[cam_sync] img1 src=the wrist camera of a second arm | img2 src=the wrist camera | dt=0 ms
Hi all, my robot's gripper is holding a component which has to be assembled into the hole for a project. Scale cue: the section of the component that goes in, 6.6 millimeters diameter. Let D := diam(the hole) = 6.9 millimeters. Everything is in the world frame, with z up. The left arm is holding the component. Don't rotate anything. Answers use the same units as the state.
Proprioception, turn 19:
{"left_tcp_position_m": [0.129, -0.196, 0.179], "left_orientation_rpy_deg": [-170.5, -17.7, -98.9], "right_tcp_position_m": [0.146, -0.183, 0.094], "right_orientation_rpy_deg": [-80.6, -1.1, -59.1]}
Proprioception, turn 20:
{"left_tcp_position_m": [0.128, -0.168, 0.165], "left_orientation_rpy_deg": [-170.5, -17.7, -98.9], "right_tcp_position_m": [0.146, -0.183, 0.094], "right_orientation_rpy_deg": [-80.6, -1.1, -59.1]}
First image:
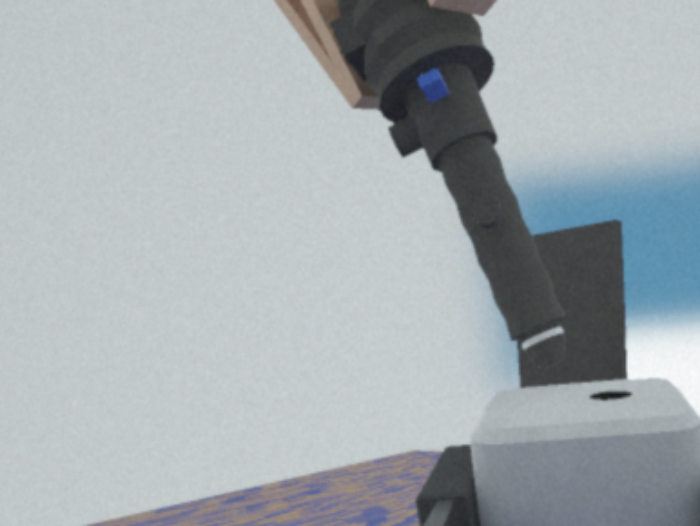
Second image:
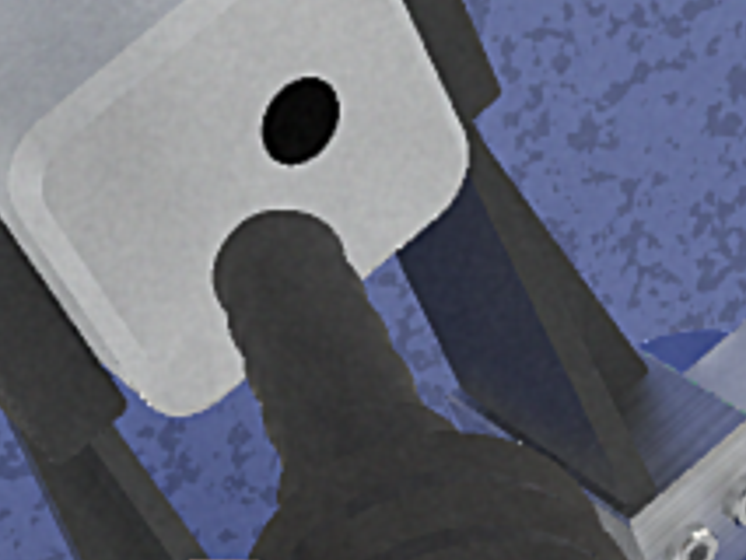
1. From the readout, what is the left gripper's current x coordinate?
0.128 m
